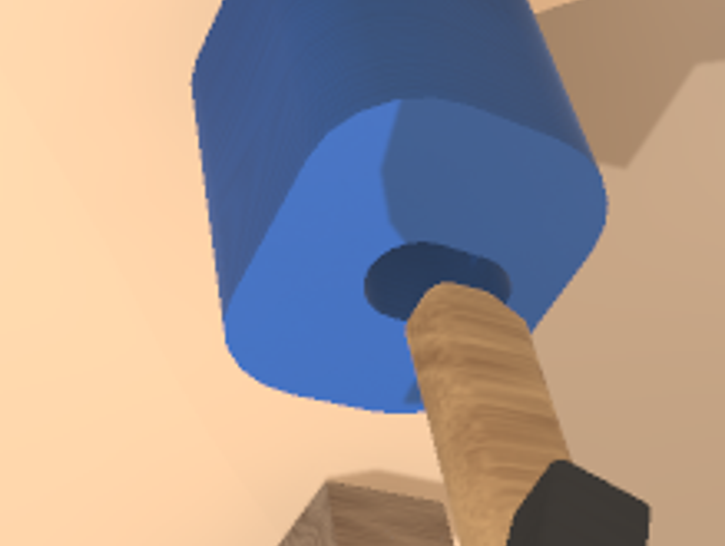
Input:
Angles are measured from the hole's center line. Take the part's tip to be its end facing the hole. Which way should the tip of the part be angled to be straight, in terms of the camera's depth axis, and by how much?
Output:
Away from the camera, 2°
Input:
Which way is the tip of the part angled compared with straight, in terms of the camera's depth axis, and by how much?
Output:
Toward the camera, 2°
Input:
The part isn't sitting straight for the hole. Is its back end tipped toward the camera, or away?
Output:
Away
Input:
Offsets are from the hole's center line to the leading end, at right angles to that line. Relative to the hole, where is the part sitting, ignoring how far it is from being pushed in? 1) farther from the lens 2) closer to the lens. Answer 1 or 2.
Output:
2
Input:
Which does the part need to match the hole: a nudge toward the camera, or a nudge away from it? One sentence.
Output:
It needs a nudge away from the camera.
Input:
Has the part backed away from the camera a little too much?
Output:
No
